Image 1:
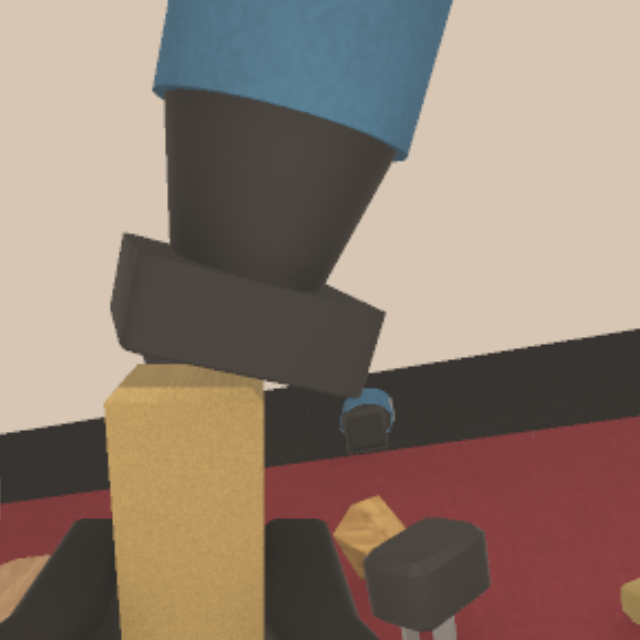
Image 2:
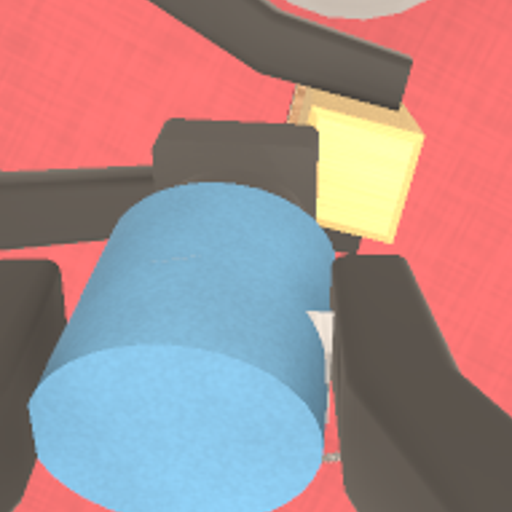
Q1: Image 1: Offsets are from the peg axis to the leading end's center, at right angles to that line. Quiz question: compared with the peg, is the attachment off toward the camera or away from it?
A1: Toward it
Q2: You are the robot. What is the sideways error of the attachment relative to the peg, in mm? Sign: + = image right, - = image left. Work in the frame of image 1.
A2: +4.3 mm
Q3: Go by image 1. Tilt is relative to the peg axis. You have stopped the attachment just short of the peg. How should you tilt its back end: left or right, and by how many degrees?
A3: Left, 14°
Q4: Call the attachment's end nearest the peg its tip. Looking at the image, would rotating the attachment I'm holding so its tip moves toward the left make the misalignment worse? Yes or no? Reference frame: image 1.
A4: Yes
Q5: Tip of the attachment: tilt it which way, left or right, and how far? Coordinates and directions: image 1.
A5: 14° to the right
